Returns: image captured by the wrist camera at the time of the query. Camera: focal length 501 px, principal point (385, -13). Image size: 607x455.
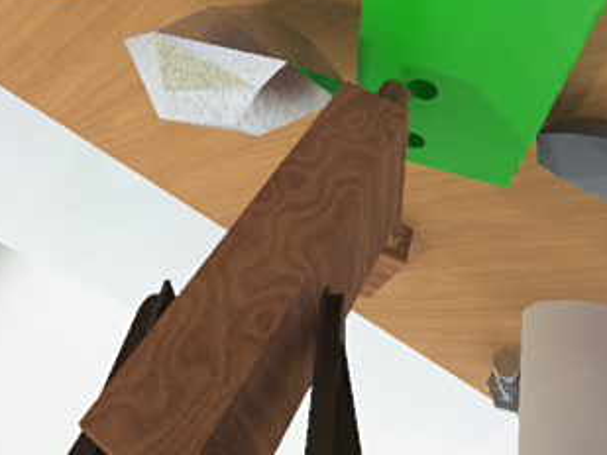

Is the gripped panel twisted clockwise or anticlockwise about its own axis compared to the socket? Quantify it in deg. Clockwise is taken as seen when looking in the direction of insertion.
5 degrees anticlockwise

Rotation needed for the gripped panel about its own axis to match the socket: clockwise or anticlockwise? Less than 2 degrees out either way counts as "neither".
clockwise

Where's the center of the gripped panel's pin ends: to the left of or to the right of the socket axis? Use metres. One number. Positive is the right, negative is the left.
-0.005

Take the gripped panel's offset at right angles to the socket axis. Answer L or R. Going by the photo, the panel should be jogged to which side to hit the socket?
R

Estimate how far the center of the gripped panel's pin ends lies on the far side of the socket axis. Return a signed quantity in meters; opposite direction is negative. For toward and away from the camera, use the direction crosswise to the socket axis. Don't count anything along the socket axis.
-0.007

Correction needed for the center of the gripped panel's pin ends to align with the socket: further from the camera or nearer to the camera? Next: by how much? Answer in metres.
0.007 m further

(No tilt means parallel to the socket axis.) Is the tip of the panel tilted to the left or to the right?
The tip is tilted to the right.

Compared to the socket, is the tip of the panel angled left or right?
Right.

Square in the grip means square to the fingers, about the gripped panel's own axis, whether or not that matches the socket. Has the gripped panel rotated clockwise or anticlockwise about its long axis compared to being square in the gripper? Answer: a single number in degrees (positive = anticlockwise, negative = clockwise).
-1
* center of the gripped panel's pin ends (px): (396, 120)
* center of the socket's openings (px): (416, 116)
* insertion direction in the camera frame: [0.24, -0.64, 0.73]
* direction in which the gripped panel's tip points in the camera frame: [0.47, -0.55, 0.69]
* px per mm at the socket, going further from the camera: 2.0
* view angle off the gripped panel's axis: 58 degrees
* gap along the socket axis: 0.007 m
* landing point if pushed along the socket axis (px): (402, 98)
